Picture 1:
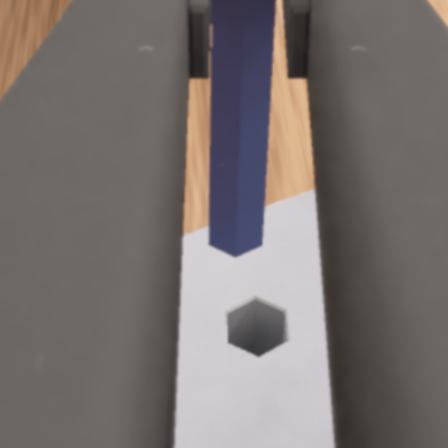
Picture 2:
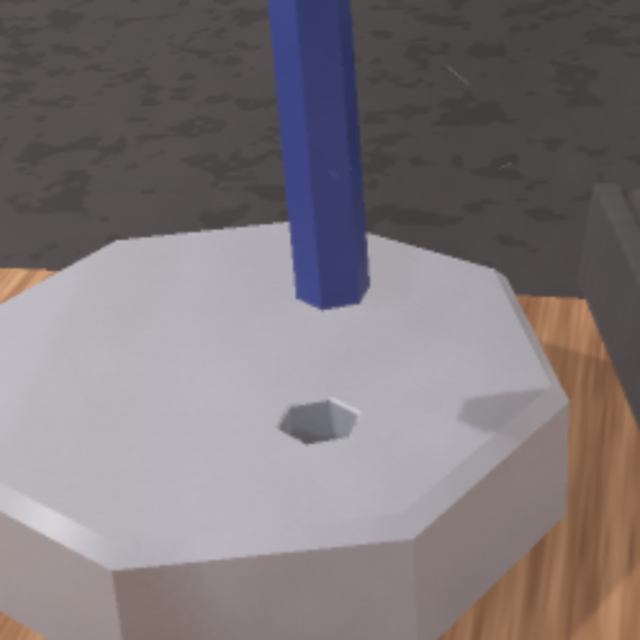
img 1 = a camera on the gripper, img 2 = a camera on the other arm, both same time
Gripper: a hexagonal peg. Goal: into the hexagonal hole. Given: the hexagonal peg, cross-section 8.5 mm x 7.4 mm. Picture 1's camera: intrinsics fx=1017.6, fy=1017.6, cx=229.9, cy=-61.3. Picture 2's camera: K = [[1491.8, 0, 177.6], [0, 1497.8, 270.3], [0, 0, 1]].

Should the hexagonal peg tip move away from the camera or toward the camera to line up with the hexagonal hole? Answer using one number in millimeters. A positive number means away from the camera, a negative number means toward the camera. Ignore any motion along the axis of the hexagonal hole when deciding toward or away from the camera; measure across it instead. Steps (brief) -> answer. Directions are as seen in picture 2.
Picture 2: tip at (333, 292), hexagonal hole at (318, 419)
Picture 1: tip at (235, 233), hexagonal hole at (256, 325)
Let g be the gap along the axis, d the offset away from picture 2's camera, and s the offset to the right in picture 2
s ≈ 2.6 mm
In picture 2 it looks 14.1 mm out along the axis: 0.84 g + 0.55 d = 14.1
In picture 1 it looks 11.8 mm out along the axis: 0.6 g - 0.75 d - 0.29 s = 11.8
Solving: g = 18.2 mm, d = -2.2 mm
So: 2.2

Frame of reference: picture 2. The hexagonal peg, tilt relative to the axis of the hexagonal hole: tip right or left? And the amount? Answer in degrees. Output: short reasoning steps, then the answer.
Tip at (333, 292)
30 mm back along its center line: (312, 36)
If it were straight, that would be at (317, 36)
The difference has a component of 5.5 px left
At about 9.71 px/mm, that's 5.5 / 9.71 = 0.6 mm
Its tail end leans asin(0.6 / 30) = 1° that way, so its tip points right
So: right, 1°

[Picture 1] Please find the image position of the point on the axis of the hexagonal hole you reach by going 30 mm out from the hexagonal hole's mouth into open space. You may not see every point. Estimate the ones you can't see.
(260, 178)

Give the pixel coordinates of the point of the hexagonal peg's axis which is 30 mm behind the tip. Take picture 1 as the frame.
(241, 63)

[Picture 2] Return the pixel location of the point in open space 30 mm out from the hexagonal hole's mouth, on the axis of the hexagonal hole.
(303, 191)

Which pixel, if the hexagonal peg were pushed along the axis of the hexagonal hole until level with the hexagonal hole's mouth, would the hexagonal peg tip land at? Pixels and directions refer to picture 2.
(341, 428)

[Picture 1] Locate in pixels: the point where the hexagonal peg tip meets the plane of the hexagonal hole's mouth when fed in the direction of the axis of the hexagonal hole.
(234, 318)

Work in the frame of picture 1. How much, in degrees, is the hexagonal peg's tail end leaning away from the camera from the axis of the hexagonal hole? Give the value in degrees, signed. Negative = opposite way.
0

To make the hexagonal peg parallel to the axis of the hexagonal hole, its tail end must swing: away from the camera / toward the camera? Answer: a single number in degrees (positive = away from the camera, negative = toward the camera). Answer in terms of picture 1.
0
